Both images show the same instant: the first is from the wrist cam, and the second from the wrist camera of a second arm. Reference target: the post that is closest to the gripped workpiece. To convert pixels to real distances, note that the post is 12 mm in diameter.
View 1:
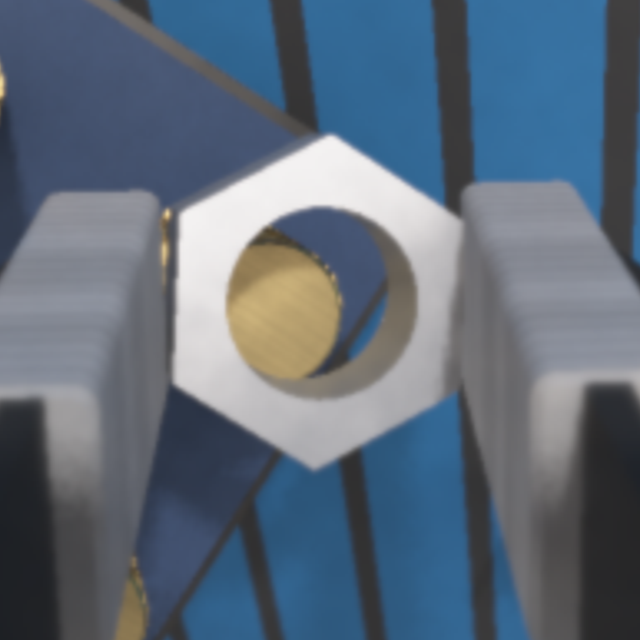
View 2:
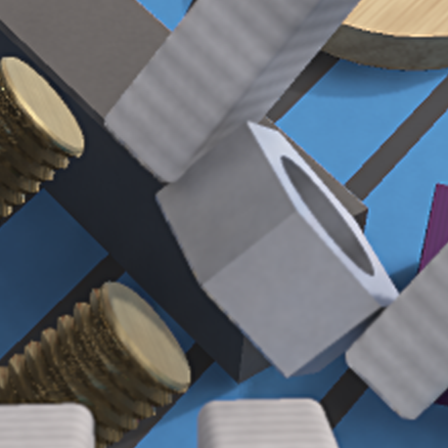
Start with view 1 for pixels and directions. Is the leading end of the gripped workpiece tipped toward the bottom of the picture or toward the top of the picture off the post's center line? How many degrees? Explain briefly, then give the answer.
Leading end at (299, 289)
10 mm back along its center line: (322, 303)
If it were straight, that would be at (323, 308)
The difference has a component of 4.9 px toward the top of the picture
At about 14.99 px/mm, that's 4.9 / 14.99 = 0.3 mm
Its rear end leans asin(0.3 / 10) = 2° that way, so its leading end points toward the bottom of the picture
So: 2° down

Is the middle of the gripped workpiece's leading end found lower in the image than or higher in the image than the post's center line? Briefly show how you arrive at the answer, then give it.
Leading end at (299, 289), post at (267, 315)
Gap along the axis ≈ 7.9 mm
Pushed straight on, it lands at (283, 277)
Its miss has a component of 37.9 px toward the top of the picture
Scale that way ≈ 13.06 px/mm
Offset = 37.9 / 13.06 = 2.9 mm
So: higher

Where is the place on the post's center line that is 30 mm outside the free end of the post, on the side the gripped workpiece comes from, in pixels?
(337, 383)

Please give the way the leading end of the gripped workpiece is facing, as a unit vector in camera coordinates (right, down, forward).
[-0.18, -0.07, 0.98]

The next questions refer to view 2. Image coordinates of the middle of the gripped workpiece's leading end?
(236, 287)

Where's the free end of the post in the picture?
(149, 332)

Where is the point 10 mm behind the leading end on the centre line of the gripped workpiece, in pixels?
(326, 217)

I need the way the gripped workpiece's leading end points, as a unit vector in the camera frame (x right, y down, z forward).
[-0.77, 0.58, 0.28]

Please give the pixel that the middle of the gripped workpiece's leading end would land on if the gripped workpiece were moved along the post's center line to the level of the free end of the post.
(167, 341)

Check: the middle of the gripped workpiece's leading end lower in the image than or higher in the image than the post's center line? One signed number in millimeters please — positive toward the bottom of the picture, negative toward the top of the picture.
1.6

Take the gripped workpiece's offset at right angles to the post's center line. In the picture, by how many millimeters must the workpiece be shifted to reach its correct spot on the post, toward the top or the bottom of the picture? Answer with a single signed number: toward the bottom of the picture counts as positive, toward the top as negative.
-1.6 mm
